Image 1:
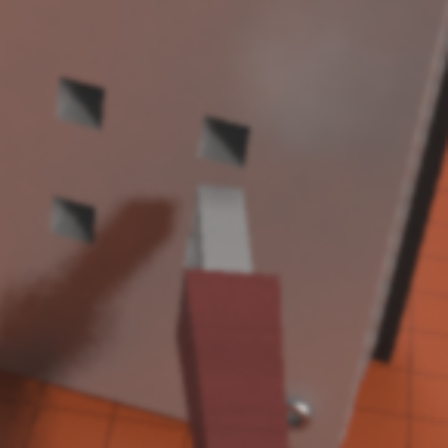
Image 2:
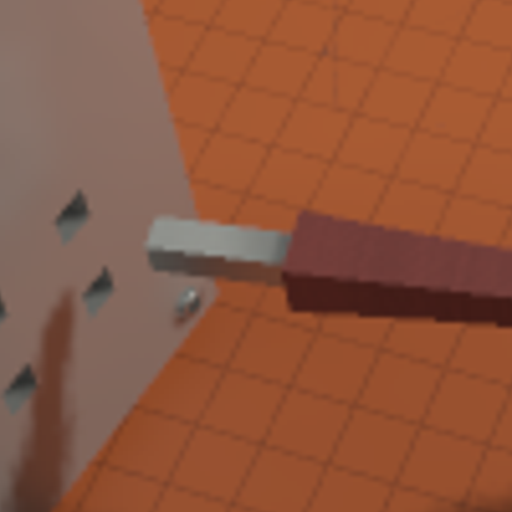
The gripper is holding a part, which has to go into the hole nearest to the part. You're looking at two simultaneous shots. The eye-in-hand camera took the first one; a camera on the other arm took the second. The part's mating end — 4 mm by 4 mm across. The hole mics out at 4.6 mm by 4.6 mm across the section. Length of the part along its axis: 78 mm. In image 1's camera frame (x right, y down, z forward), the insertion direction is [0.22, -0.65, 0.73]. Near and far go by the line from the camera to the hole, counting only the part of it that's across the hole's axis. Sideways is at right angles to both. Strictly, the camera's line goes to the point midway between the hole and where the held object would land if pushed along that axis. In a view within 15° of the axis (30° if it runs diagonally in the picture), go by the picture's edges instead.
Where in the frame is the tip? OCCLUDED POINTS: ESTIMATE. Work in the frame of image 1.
(217, 204)
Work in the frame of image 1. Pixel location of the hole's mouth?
(224, 141)
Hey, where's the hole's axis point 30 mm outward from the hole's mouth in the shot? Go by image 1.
(122, 323)
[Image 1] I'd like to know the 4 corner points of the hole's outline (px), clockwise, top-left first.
(203, 114), (250, 127), (244, 168), (198, 156)
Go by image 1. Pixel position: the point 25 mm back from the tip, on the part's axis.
(234, 384)
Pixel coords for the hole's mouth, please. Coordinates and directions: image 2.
(72, 218)
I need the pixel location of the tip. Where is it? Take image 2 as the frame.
(153, 243)
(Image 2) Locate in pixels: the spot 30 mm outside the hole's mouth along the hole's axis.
(318, 331)
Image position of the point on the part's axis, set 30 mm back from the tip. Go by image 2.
(440, 279)
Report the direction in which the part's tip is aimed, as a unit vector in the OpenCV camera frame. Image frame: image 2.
[-0.98, -0.13, 0.15]
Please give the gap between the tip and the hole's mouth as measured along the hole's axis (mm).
8.6 mm
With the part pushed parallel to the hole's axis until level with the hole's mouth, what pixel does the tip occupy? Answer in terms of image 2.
(85, 212)
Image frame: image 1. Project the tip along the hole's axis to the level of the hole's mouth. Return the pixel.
(241, 158)
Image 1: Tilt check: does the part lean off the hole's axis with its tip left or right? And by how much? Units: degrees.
left, 18 degrees
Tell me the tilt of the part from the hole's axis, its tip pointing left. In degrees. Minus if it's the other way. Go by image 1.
18
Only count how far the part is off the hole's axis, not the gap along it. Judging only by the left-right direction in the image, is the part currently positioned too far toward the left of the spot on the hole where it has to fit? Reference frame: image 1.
No
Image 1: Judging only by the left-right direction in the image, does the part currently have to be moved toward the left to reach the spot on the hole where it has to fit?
Yes
